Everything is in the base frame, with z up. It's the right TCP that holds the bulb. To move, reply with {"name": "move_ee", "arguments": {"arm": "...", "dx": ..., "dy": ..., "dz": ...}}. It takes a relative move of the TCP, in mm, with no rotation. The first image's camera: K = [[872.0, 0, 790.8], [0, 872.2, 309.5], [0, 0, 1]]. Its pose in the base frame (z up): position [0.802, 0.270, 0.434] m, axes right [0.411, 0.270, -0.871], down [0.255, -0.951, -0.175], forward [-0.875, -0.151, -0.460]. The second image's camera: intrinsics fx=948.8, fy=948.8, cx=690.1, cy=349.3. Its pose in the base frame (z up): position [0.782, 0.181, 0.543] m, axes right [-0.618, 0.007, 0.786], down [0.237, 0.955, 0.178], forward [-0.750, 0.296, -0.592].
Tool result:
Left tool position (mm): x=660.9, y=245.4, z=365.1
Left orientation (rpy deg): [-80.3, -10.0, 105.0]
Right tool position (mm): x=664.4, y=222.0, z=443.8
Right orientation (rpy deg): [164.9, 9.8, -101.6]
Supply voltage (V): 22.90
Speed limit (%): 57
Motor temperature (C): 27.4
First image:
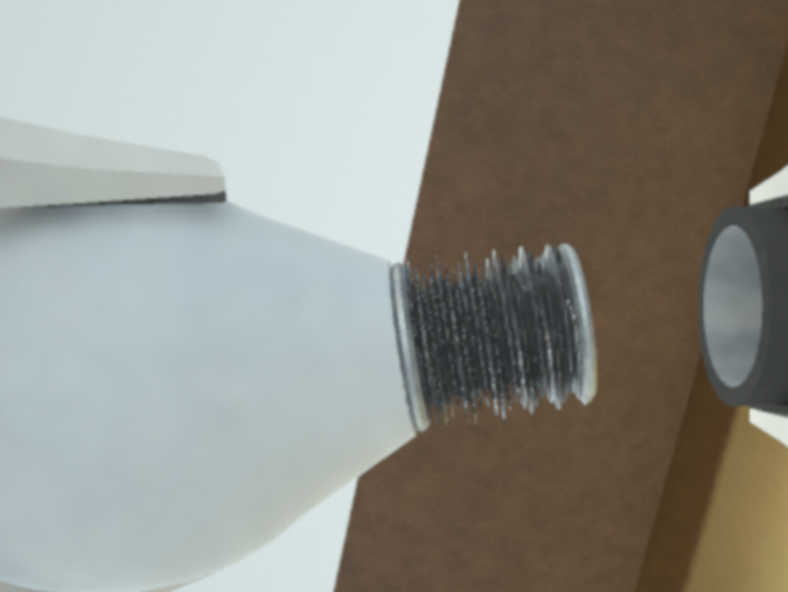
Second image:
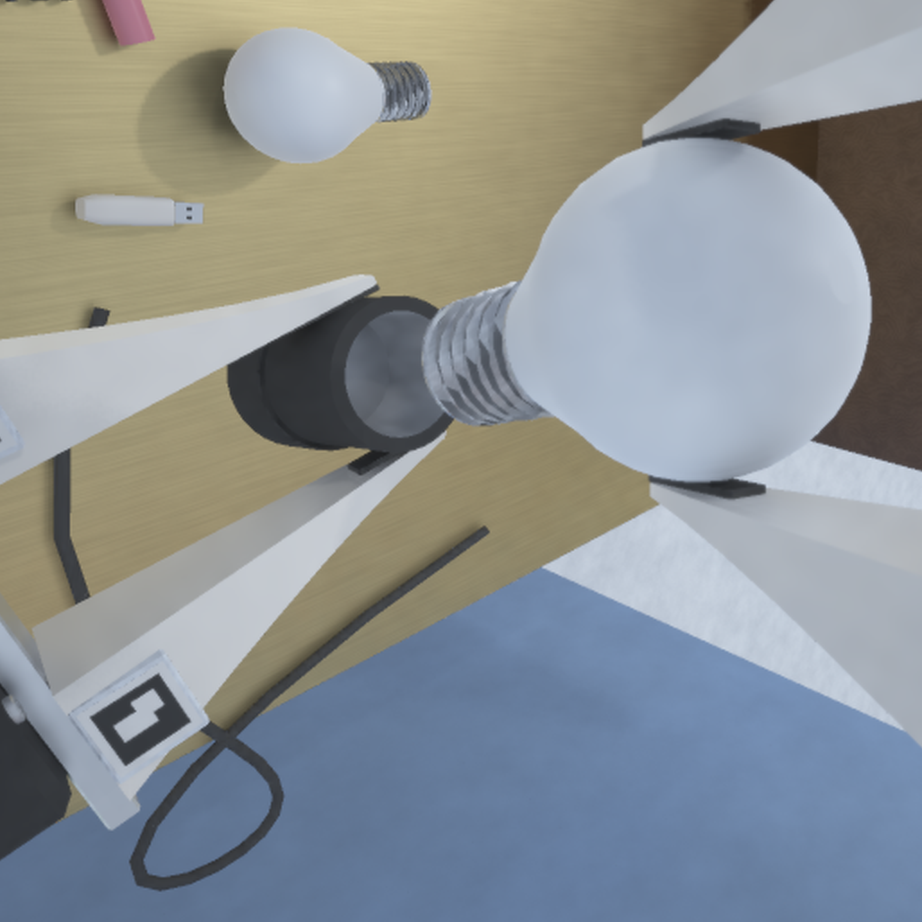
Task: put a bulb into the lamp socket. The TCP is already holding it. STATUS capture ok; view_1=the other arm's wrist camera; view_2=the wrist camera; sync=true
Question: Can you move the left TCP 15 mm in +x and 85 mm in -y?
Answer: {"name": "move_ee", "arguments": {"arm": "left", "dx": 15.0, "dy": -85.0, "dz": 0.0}}
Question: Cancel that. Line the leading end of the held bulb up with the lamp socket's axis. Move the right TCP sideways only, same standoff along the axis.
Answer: {"name": "move_ee", "arguments": {"arm": "right", "dx": 0.1, "dy": 2.6, "dz": 0.5}}
